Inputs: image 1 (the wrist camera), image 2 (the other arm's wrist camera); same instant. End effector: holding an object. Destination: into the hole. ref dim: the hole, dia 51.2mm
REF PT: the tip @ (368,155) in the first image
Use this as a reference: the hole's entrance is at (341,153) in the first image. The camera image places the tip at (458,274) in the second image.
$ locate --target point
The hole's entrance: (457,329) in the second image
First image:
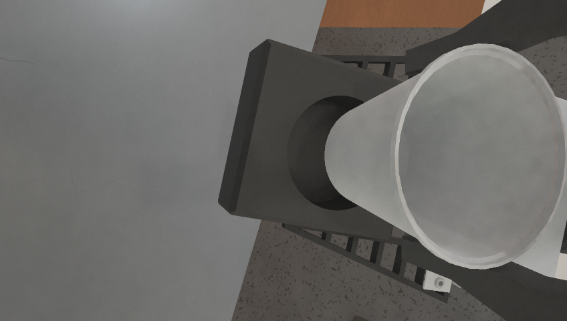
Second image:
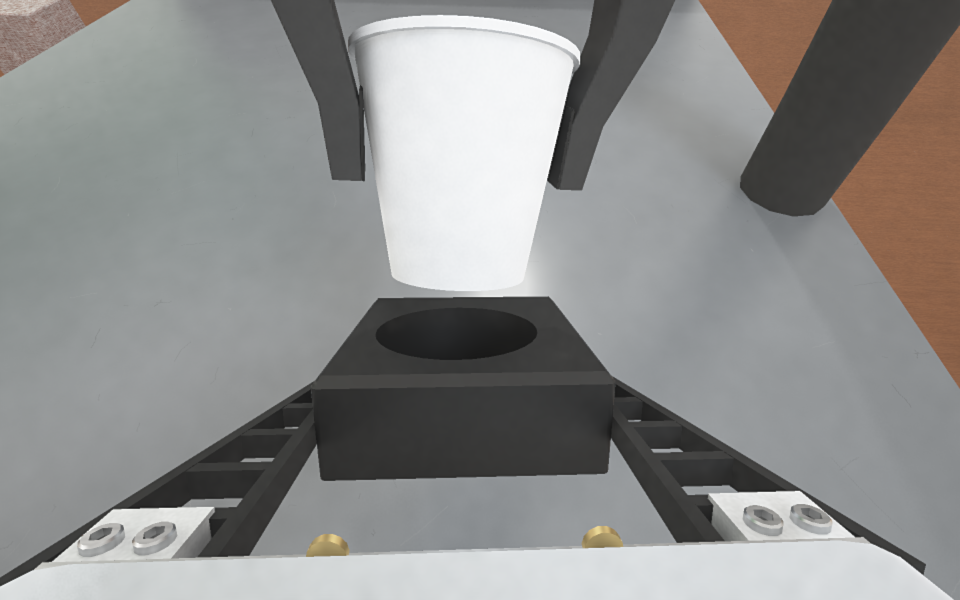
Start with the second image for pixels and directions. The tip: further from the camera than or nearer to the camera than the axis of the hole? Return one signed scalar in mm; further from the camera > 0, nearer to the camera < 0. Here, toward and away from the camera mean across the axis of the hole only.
-3.0
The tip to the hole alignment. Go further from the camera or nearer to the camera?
further
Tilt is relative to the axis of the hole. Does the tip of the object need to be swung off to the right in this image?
Yes.
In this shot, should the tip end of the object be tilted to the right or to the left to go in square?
It should be tilted to the right.
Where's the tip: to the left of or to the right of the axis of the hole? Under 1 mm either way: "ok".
ok
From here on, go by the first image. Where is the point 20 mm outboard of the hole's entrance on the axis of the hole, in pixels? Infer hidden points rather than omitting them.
(363,155)
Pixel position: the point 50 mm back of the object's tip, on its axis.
(461,156)
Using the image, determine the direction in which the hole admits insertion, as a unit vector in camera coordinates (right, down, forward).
[-0.33, -0.07, 0.94]
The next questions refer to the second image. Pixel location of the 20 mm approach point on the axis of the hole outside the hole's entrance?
(456,267)
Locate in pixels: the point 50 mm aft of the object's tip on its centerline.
(464,95)
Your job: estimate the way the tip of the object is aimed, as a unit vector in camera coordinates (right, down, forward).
[-0.05, 0.96, 0.27]
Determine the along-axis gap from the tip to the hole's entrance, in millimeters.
18.4 mm
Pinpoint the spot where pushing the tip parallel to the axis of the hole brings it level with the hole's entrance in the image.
(459,332)
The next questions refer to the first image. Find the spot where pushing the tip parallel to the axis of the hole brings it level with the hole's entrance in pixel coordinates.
(347,153)
